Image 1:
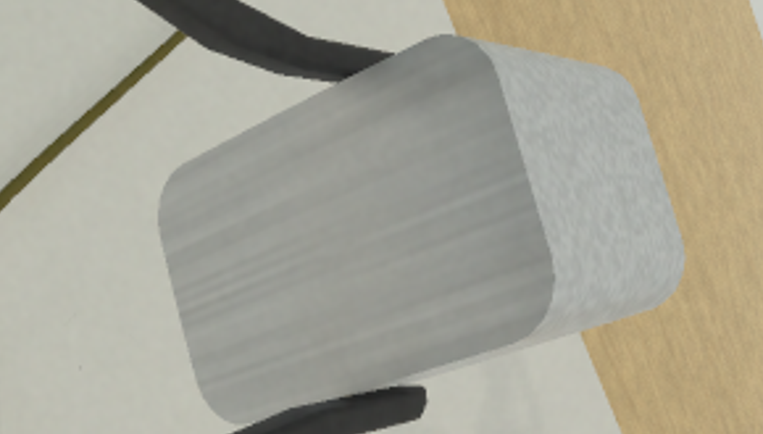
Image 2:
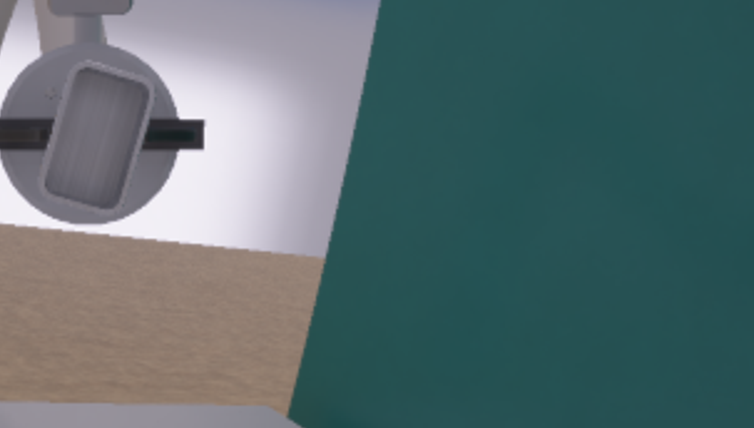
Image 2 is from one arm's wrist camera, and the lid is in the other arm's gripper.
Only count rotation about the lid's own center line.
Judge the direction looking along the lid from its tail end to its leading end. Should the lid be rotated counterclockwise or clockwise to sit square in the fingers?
clockwise
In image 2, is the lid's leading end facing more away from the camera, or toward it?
toward
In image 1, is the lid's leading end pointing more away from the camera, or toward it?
away
